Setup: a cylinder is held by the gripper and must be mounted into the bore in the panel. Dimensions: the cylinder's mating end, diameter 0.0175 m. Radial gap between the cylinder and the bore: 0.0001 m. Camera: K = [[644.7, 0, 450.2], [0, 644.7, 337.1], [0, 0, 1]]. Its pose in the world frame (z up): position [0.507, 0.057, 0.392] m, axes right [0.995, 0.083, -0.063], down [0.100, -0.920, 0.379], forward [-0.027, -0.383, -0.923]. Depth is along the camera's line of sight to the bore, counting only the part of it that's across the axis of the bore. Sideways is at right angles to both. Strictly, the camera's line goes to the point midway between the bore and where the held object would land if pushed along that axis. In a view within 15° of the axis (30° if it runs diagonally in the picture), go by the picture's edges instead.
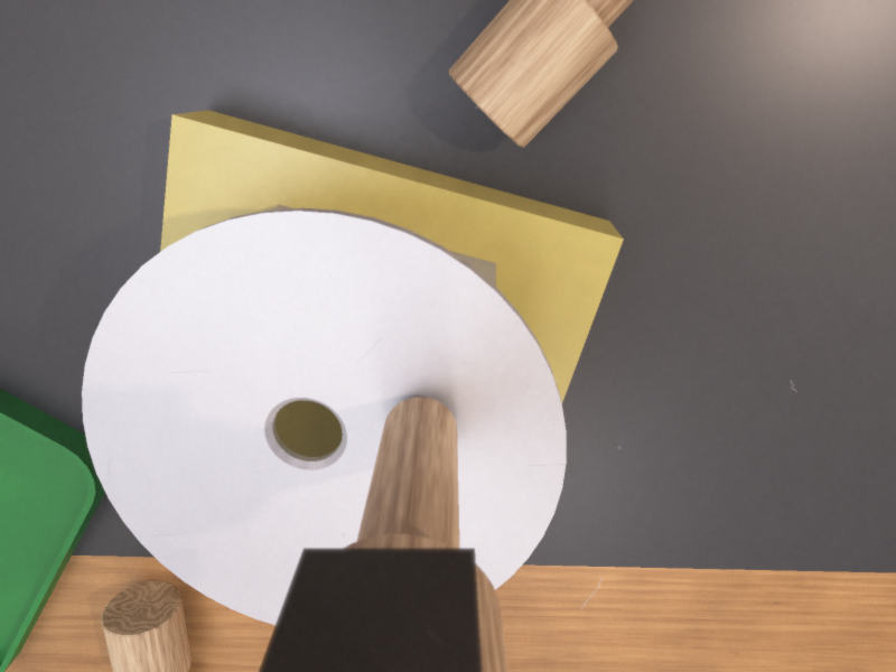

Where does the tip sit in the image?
[420, 431]

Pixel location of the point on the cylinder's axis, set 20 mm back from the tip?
[416, 472]

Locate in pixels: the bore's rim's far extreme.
[296, 462]

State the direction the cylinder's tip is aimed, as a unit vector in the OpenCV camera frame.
[0.00, -0.29, 0.96]

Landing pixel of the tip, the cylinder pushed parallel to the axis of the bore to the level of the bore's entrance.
[422, 423]

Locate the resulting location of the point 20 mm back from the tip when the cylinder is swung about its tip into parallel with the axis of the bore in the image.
[410, 480]

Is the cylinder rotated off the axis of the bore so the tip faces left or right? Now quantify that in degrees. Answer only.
1 deg left

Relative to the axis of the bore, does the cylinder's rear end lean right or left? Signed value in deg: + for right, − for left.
1

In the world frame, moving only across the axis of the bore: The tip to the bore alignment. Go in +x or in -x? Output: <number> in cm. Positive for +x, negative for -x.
-2.87

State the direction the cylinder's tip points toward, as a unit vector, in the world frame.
[-0.05, -0.10, -0.99]

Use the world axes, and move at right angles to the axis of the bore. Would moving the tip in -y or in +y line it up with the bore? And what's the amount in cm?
0.67 cm -y

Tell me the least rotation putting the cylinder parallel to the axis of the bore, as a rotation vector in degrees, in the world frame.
[6, -3, 0]

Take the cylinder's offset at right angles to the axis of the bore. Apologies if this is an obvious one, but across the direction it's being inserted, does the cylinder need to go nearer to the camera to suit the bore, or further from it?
further

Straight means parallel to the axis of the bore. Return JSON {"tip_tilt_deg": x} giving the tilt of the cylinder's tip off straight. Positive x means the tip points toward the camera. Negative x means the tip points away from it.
{"tip_tilt_deg": -7}

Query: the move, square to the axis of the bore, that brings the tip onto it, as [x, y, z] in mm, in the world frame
[-28.7, -6.7, 0.0]
